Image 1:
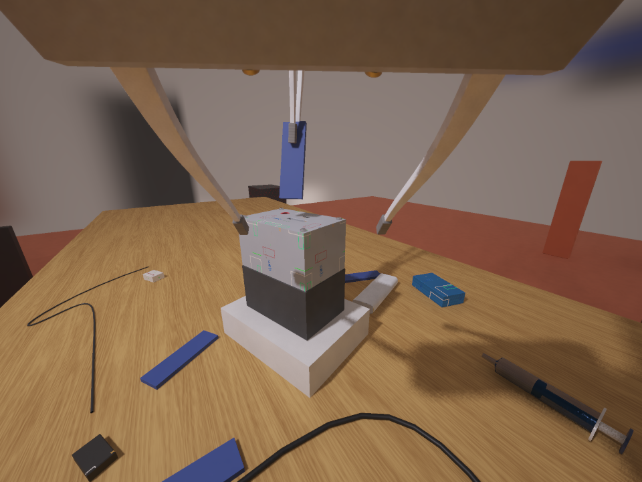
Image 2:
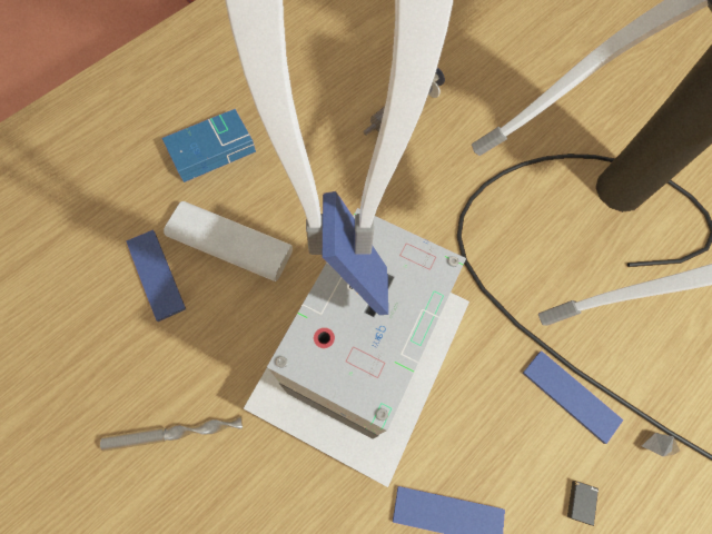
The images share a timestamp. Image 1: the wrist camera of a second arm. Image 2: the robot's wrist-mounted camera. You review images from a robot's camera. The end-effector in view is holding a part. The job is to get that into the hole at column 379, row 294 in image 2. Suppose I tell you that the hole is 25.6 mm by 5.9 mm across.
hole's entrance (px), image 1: (297, 219)
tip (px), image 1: (291, 198)
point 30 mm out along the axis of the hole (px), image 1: (295, 191)
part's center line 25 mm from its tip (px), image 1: (292, 175)
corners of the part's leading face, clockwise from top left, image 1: (279, 198), (301, 198), (302, 199), (280, 198)
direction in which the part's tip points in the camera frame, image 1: [-0.05, 1.00, 0.01]
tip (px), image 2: (383, 290)
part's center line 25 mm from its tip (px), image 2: (370, 274)
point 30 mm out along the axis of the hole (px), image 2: (383, 274)
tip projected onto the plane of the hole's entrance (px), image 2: (379, 304)
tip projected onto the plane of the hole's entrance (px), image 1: (292, 219)
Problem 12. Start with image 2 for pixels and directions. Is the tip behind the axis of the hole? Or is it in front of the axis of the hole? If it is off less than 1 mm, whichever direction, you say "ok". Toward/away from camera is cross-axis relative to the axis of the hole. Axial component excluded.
in front
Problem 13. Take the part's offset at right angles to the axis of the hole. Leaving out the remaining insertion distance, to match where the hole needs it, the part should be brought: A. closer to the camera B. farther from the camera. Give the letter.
B
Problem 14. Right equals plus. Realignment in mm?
-1.7 mm
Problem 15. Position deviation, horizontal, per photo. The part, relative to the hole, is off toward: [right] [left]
Right
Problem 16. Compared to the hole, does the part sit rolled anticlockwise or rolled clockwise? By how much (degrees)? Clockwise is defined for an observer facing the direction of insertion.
28° anticlockwise
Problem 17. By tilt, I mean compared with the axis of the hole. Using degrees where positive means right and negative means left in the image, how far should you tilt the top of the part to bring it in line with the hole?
18°
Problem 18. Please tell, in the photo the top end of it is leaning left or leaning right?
left
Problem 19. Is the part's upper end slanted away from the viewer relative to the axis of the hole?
no
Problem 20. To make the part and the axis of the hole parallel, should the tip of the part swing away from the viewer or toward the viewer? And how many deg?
5° toward
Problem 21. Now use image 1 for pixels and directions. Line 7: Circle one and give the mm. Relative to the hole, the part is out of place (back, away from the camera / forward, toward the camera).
Back, away from the camera, 1.5 mm
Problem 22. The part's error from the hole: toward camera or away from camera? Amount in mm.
Away from camera, 1.5 mm.
